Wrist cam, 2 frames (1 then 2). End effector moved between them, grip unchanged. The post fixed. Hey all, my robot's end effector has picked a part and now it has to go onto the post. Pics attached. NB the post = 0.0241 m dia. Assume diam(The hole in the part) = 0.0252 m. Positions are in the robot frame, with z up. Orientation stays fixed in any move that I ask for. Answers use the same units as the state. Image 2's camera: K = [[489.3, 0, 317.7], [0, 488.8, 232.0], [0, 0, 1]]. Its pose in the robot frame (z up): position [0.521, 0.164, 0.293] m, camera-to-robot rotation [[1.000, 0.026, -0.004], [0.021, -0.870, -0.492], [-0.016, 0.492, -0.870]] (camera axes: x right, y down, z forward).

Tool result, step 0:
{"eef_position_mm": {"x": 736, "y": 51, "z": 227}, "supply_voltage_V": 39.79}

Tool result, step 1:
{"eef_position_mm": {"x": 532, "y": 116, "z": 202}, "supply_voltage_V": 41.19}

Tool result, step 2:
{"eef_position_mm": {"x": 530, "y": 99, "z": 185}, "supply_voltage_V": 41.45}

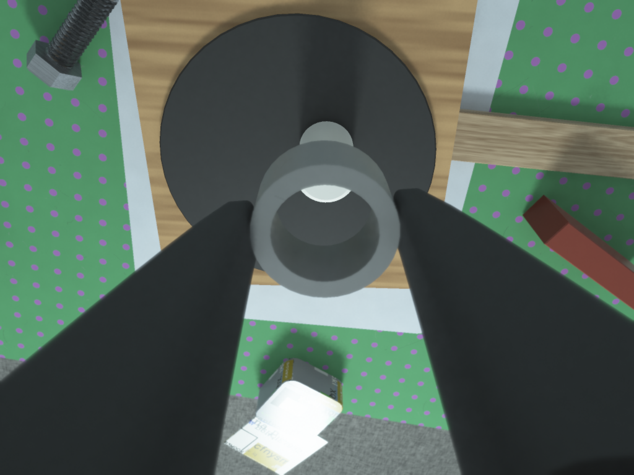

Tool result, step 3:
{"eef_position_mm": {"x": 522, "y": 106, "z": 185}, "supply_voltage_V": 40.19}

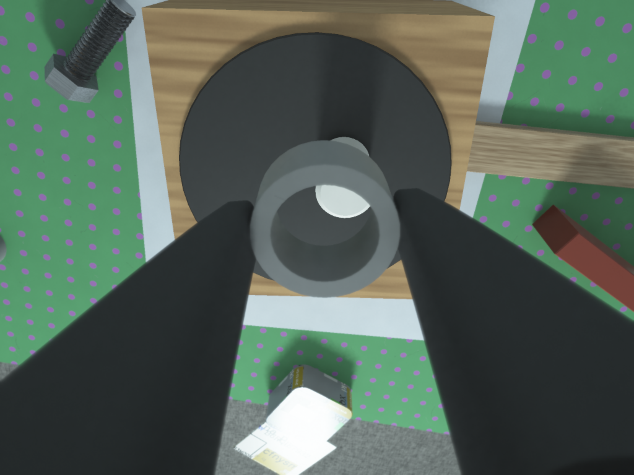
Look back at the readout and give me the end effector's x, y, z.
{"x": 522, "y": 106, "z": 185}
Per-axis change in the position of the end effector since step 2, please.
{"x": -8, "y": 7, "z": 0}
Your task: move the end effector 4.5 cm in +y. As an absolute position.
{"x": 522, "y": 151, "z": 185}
